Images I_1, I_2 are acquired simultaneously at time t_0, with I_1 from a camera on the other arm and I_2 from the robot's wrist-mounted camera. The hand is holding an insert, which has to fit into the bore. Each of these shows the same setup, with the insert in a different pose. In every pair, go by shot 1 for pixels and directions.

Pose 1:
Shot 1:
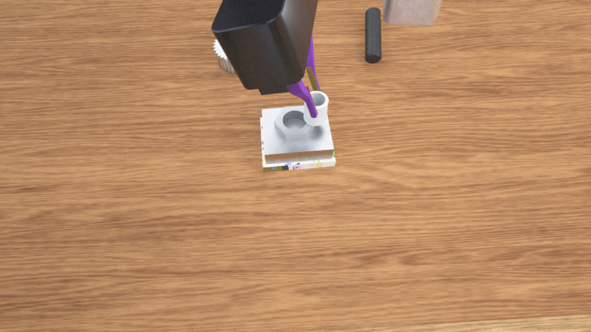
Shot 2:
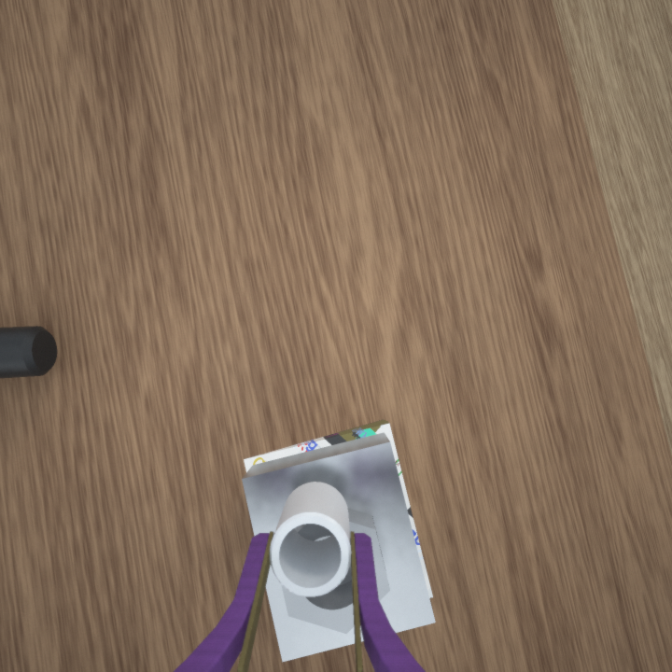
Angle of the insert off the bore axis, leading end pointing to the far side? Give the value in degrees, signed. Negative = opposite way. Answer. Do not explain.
-0.2
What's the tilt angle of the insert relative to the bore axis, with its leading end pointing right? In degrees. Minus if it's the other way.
-0.1
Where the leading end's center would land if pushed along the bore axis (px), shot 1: x=314, y=117
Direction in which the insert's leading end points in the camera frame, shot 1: [0.00, 0.53, 0.85]
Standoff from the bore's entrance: 0.6 mm

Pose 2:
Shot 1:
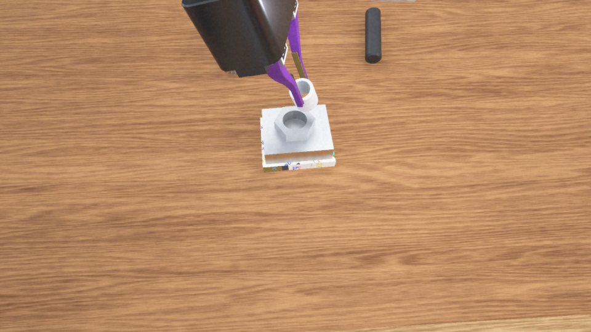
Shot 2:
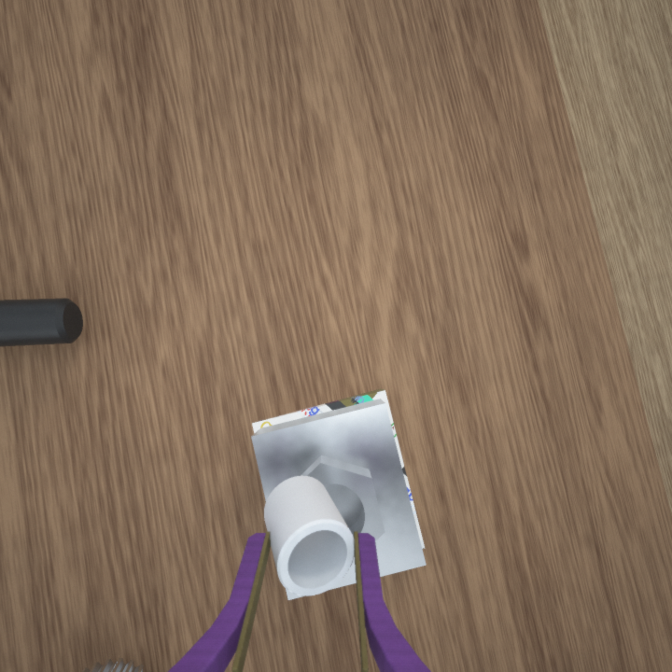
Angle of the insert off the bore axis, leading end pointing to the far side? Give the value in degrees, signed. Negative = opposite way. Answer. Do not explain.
18.4
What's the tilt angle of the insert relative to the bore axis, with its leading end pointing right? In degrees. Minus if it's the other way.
12.6
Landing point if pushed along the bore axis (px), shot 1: x=306, y=111
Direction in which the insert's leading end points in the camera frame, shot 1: [0.23, 0.23, 0.95]
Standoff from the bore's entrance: 13.2 mm

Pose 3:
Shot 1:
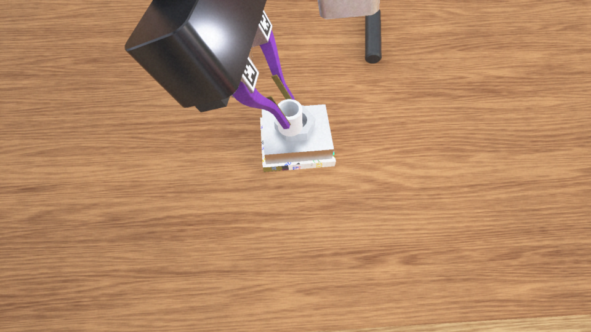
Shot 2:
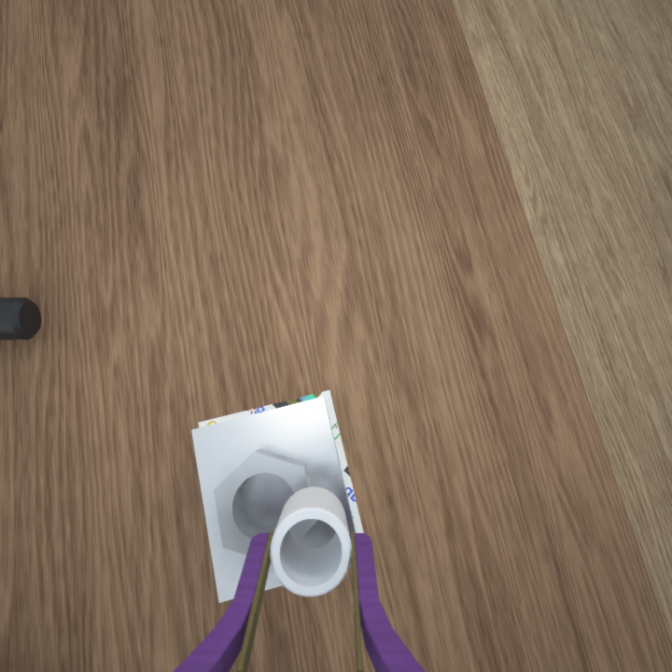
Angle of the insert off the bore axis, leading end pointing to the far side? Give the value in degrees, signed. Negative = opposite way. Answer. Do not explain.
2.1
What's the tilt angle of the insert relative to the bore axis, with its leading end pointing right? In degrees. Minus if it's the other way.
1.3
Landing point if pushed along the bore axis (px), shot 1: x=290, y=135
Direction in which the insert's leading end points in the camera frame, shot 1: [0.03, 0.49, 0.87]
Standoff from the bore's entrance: 11.9 mm
